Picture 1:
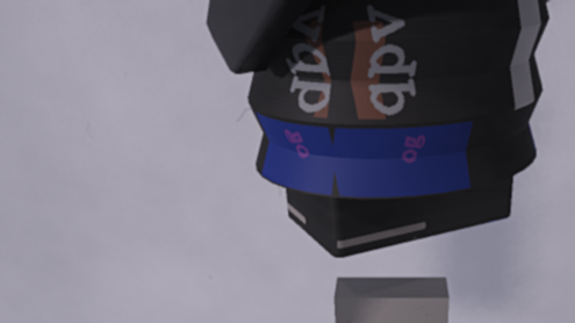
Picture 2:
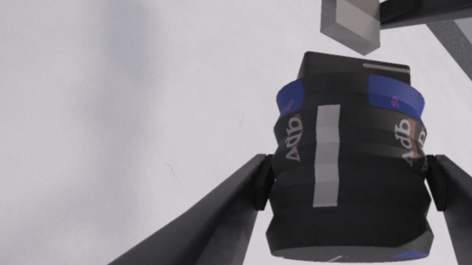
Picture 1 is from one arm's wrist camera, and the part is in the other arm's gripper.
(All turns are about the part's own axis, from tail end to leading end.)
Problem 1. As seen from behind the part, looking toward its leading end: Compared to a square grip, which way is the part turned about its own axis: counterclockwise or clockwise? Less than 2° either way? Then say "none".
clockwise
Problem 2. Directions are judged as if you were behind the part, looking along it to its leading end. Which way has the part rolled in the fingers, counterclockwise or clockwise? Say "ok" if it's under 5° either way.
clockwise
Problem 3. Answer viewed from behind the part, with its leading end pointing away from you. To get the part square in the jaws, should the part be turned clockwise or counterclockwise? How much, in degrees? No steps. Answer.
counterclockwise, 15°
